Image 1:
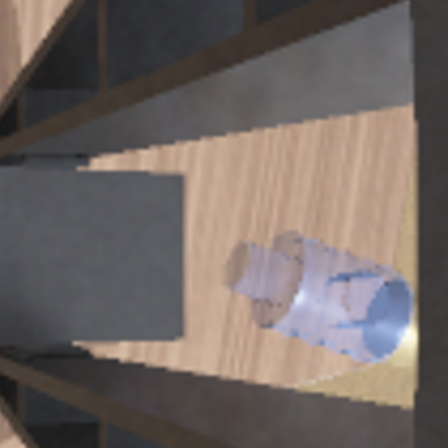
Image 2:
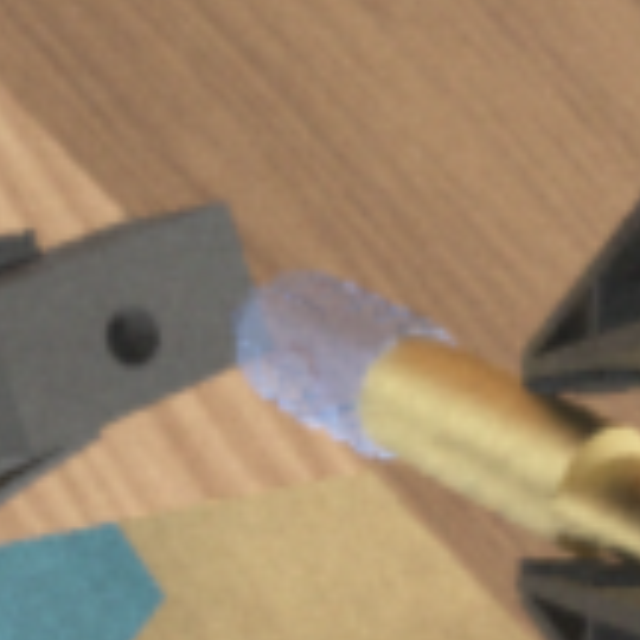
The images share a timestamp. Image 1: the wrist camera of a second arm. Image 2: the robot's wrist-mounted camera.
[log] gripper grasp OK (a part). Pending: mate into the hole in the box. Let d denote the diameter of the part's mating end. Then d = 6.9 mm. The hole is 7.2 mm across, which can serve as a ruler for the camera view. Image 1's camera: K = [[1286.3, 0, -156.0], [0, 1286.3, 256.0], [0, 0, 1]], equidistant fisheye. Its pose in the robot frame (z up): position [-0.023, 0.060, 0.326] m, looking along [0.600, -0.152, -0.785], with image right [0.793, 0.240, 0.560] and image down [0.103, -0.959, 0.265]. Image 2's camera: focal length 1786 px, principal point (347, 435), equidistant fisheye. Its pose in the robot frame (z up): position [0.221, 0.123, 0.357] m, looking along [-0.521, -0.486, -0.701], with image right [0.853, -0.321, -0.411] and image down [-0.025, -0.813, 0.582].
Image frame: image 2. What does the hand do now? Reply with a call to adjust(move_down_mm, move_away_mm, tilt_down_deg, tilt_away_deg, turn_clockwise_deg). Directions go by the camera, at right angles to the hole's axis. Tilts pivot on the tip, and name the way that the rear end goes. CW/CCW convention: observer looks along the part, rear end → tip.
adjust(0.8, -2.5, -19, 4, 0)
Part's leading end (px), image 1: (236, 264)
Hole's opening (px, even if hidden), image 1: (113, 266)
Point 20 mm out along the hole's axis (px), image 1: (243, 265)
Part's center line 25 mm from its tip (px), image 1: (383, 317)
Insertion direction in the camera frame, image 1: [-0.95, 0.00, -0.32]
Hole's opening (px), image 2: (132, 336)
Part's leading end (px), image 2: (261, 317)
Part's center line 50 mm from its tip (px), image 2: (588, 484)
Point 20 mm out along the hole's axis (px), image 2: (237, 326)
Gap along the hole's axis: 21 mm
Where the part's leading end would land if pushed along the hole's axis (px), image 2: (151, 328)
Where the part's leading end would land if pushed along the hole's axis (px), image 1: (102, 265)
